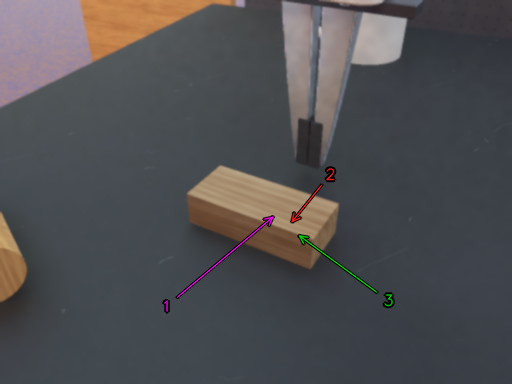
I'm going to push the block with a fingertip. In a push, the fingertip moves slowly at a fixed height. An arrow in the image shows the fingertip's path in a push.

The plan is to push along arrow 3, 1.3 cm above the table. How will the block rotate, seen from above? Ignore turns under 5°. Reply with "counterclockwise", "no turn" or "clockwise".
no turn

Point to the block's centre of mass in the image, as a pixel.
[261, 213]
